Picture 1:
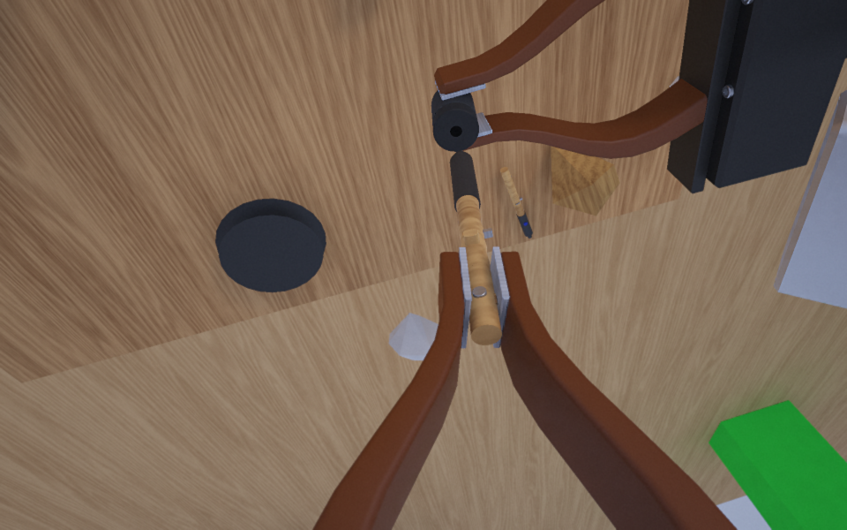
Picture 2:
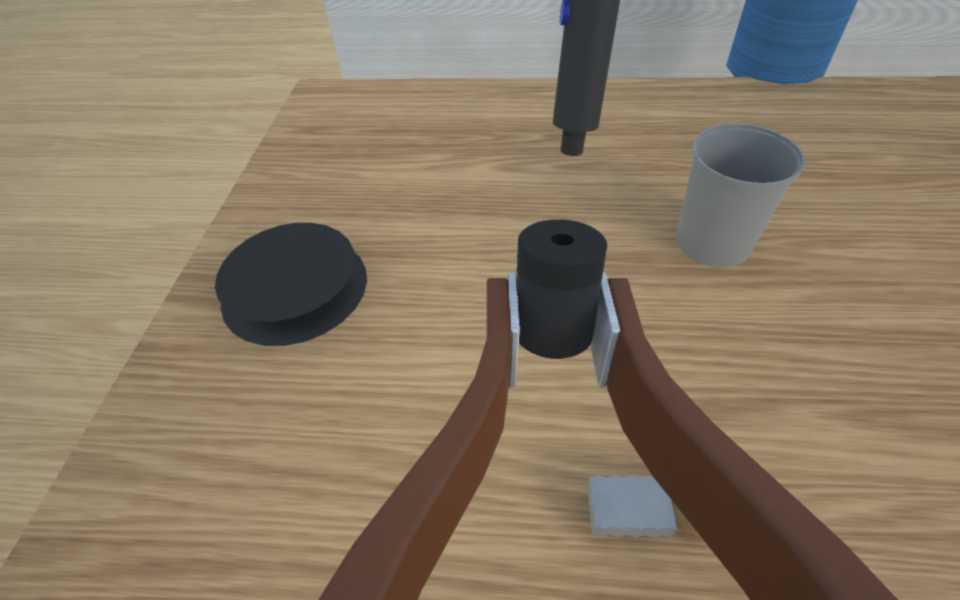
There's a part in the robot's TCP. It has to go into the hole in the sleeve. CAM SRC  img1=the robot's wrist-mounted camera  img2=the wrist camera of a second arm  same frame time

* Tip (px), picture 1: (460, 155)
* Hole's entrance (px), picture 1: (456, 131)
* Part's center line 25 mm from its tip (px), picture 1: (465, 193)
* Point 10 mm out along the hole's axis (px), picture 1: (458, 144)
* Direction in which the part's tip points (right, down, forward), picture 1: [-0.01, -0.65, 0.76]
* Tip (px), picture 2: (571, 151)
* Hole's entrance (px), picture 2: (562, 239)
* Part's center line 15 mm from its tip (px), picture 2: (584, 59)
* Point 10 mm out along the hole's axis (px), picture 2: (567, 191)
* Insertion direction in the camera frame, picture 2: [0.01, 0.80, 0.60]
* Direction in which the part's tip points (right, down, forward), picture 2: [-0.04, 0.80, 0.60]
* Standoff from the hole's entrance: 18 mm
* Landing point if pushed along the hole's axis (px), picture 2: (562, 240)
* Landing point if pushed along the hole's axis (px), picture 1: (456, 131)
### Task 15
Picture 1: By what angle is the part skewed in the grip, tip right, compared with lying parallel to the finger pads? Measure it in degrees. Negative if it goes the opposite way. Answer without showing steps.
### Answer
0
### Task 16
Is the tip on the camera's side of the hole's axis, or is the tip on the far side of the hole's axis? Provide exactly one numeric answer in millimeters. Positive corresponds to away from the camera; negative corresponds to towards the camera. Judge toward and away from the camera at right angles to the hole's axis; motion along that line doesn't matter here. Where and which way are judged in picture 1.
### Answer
0
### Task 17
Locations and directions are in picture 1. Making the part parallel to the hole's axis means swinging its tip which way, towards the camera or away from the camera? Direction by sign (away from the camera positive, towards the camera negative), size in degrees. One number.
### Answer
-2
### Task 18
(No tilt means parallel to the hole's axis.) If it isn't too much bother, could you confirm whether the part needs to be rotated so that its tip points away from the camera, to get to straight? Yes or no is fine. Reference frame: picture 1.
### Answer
No
